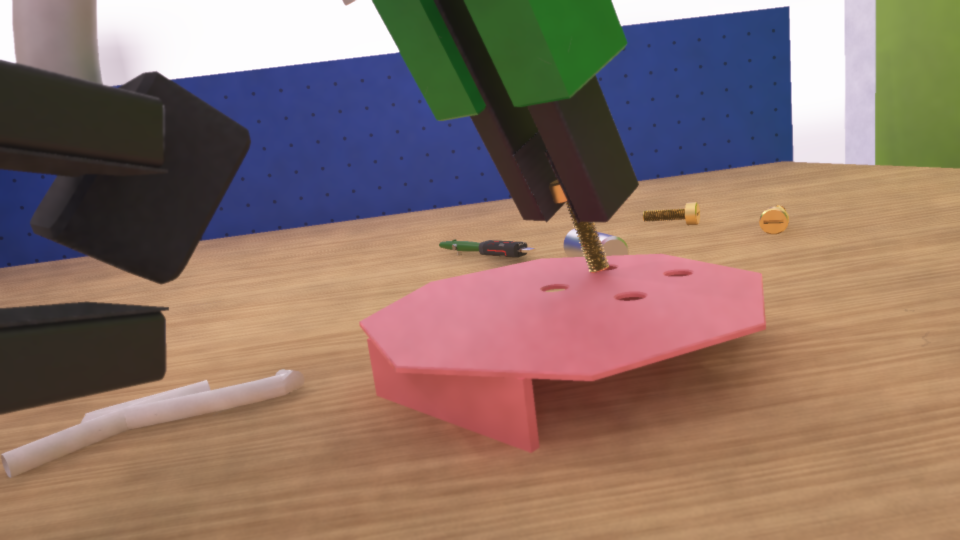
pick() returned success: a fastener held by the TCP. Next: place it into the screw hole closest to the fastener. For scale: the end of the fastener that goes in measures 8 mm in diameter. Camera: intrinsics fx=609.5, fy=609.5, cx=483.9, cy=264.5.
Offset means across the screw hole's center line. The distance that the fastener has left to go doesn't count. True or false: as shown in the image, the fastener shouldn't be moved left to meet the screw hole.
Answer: True
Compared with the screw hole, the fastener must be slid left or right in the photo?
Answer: Right
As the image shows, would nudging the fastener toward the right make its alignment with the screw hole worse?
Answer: No
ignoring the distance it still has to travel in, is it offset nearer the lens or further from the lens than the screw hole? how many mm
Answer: nearer the lens, 5.8 mm
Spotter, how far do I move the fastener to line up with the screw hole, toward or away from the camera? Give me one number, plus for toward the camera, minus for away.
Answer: -5.8 mm
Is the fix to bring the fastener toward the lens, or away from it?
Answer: Away from the lens, 5.8 mm.
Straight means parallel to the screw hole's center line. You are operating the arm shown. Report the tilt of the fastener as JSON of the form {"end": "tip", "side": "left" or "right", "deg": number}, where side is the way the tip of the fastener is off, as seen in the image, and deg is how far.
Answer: {"end": "tip", "side": "right", "deg": 13}
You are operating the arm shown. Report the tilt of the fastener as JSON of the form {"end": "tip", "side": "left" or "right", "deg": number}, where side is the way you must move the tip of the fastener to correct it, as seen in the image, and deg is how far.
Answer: {"end": "tip", "side": "left", "deg": 13}
